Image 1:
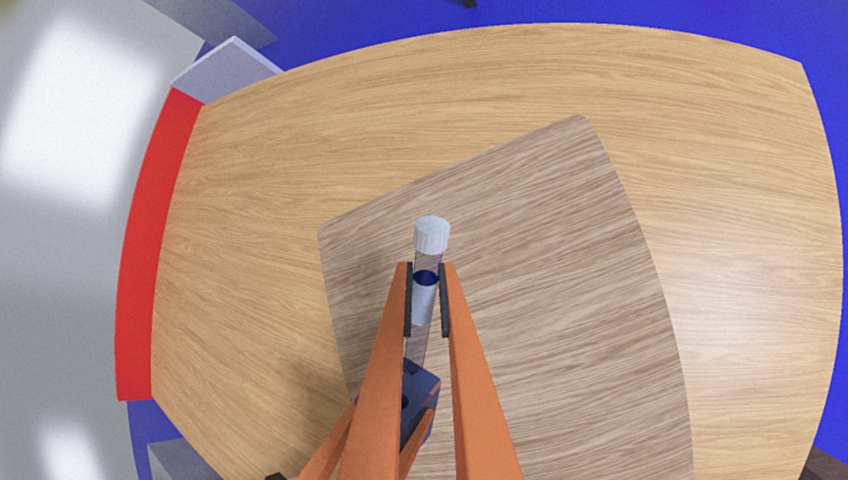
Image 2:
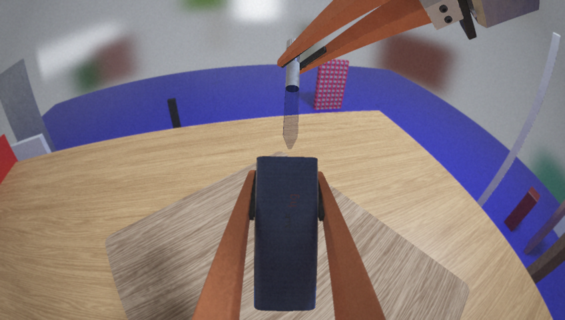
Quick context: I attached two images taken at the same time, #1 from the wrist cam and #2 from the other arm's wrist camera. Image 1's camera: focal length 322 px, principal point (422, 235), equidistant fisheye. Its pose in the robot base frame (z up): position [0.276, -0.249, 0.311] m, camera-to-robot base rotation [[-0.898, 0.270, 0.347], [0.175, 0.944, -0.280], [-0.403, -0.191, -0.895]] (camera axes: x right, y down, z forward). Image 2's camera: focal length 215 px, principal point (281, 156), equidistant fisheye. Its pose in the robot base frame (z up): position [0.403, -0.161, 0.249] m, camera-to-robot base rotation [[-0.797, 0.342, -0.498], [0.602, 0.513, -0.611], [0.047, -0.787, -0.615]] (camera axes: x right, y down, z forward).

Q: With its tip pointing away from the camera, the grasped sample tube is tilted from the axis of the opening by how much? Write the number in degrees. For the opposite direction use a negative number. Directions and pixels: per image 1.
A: 1
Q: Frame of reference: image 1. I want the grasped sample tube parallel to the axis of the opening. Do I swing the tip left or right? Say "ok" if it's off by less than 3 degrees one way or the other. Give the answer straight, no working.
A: ok
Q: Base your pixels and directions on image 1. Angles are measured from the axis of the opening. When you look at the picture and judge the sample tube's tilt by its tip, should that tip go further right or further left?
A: The tip should go further right.
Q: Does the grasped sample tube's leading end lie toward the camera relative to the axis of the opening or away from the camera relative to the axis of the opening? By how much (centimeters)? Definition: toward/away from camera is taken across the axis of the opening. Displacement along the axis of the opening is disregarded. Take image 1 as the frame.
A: Away, 0.93 cm
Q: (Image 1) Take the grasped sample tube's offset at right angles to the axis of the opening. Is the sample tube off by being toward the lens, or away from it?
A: Away from the lens, 9.3 mm.
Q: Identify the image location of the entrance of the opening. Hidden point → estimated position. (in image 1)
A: (398, 401)
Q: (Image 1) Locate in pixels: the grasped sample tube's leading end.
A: (412, 373)
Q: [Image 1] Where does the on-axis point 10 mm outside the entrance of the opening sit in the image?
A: (398, 390)
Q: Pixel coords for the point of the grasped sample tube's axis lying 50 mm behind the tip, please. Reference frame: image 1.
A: (423, 291)
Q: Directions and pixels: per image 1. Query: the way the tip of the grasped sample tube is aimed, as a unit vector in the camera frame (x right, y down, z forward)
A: [-0.09, 0.83, 0.55]
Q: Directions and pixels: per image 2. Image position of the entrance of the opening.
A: (292, 163)
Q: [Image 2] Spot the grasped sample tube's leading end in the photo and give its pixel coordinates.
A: (289, 148)
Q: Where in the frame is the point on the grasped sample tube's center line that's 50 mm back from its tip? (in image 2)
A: (292, 71)
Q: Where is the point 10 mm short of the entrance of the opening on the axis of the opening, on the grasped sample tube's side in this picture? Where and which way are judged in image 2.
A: (292, 143)
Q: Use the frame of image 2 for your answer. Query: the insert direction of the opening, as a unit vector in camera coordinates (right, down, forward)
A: [-0.02, 0.97, -0.24]
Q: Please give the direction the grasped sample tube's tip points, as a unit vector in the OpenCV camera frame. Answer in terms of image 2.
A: [-0.05, 0.97, -0.25]
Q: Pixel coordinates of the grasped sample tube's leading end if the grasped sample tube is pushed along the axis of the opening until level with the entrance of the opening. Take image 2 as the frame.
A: (289, 168)
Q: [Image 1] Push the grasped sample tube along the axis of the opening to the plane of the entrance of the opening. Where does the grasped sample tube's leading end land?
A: (411, 384)
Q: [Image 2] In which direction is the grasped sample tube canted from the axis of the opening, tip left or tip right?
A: Left
